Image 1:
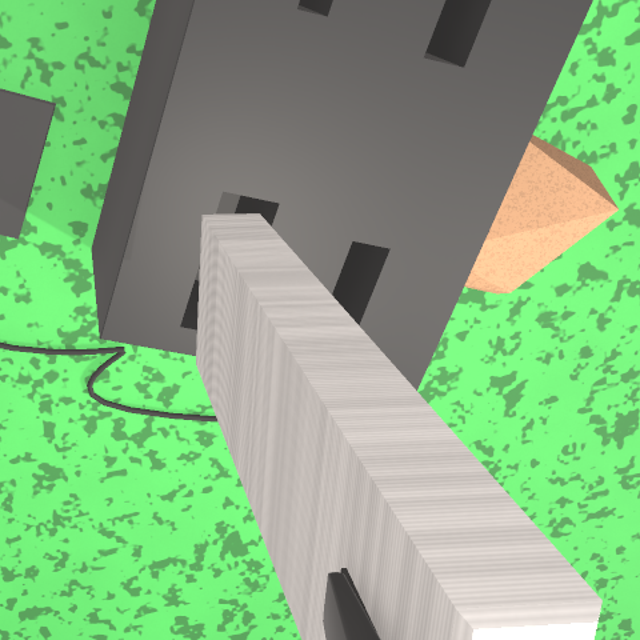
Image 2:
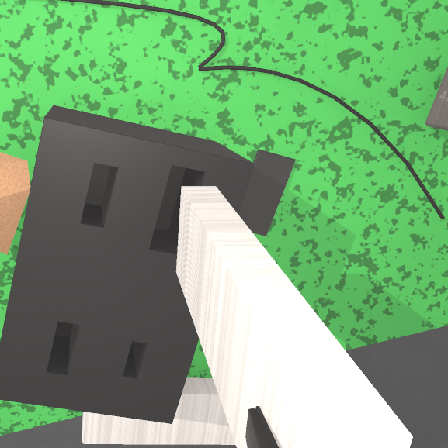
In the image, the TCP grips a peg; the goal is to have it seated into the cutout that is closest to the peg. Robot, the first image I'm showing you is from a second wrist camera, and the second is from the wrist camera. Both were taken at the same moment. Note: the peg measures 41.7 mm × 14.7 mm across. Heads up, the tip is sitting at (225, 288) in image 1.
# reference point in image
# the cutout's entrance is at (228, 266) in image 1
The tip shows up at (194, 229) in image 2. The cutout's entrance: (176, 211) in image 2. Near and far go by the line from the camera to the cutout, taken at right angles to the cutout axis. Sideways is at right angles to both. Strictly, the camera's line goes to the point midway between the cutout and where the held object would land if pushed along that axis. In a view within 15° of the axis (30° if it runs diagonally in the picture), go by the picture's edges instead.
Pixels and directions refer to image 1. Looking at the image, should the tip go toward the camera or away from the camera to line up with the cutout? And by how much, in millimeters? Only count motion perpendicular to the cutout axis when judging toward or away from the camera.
away, 4.2 mm

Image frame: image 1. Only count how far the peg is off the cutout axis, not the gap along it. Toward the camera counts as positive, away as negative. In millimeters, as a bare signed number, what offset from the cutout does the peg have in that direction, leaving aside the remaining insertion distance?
4.2

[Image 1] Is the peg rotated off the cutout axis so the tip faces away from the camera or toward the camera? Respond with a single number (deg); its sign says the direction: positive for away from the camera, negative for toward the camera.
4

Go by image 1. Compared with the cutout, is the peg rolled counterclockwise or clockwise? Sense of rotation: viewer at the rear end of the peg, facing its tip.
counterclockwise

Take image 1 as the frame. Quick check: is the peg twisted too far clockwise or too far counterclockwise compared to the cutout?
counterclockwise

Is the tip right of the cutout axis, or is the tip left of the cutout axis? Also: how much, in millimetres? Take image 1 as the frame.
left, 3.1 mm

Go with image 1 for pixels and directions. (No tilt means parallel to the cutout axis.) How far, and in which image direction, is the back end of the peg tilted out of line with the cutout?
3° to the right
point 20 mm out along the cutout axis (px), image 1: (245, 303)
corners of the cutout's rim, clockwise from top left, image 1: (222, 191), (279, 203), (233, 336), (180, 326)
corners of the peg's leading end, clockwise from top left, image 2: (183, 187), (211, 187), (204, 267), (178, 268)
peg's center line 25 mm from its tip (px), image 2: (209, 258)
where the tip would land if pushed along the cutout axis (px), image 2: (185, 216)
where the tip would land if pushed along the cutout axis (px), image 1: (213, 259)
